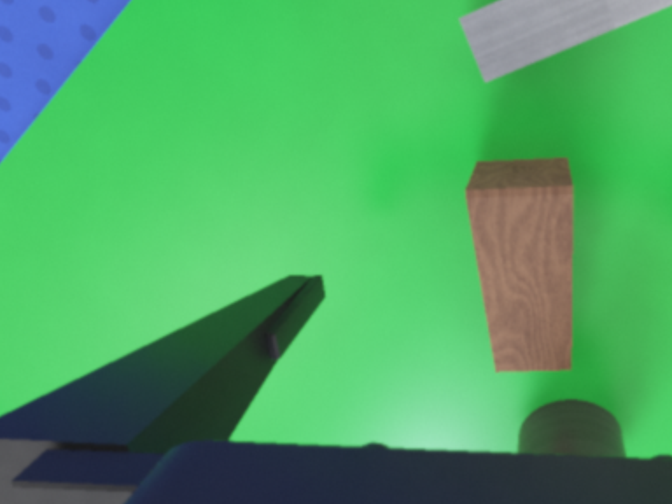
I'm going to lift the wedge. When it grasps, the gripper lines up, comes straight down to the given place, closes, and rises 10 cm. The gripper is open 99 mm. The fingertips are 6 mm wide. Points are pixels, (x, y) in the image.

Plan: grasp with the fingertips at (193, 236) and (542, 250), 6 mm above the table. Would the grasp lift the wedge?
No.
